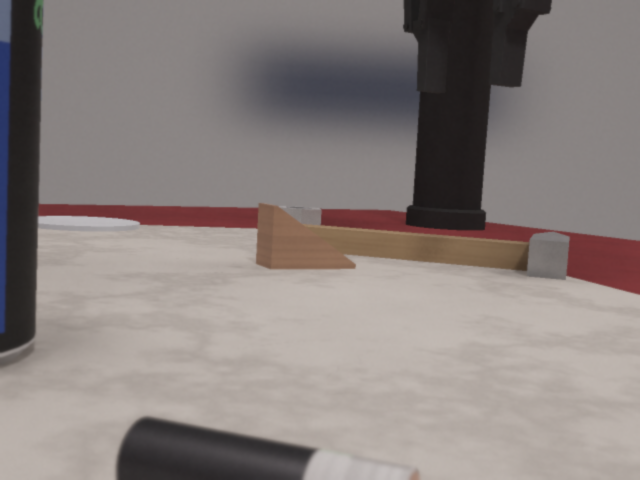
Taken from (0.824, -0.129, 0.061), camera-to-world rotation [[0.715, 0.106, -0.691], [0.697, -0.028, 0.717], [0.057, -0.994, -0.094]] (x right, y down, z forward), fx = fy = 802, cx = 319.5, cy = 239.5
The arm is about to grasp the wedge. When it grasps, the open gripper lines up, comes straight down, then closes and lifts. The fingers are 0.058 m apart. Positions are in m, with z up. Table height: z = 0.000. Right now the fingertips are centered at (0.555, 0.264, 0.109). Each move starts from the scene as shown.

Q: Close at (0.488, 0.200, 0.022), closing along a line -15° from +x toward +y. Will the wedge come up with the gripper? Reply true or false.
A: true

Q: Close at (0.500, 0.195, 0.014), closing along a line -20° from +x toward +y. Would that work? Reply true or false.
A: true

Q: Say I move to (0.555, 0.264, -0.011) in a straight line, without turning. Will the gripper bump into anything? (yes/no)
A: yes

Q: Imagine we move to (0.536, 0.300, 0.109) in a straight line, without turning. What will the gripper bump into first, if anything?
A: Nothing

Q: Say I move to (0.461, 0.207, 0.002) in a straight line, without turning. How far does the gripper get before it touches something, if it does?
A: About 0.129 m

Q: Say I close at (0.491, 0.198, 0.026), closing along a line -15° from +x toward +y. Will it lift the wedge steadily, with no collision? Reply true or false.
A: true
